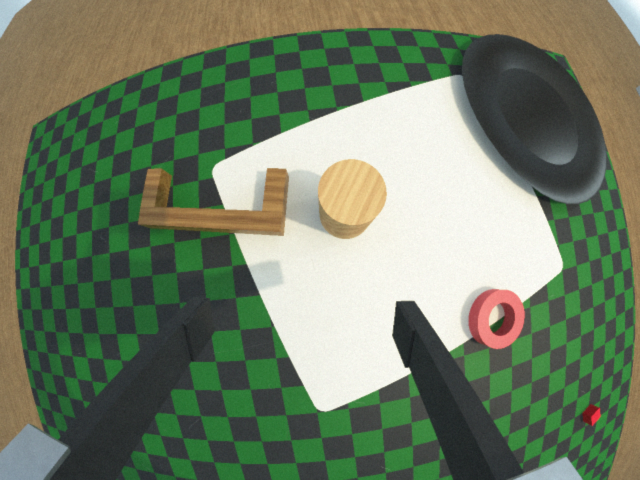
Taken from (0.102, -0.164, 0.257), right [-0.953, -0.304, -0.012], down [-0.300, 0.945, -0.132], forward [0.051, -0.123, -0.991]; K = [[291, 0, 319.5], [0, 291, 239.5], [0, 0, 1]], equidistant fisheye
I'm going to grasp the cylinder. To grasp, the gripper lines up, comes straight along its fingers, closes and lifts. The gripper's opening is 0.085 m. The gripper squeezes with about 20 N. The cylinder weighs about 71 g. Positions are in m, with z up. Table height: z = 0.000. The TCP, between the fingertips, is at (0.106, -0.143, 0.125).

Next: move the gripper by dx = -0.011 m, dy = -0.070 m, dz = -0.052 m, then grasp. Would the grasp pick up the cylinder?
No.

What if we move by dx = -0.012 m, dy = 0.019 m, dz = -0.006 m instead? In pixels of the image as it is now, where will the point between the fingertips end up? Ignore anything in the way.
(313, 361)

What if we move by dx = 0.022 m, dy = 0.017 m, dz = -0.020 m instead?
(255, 330)
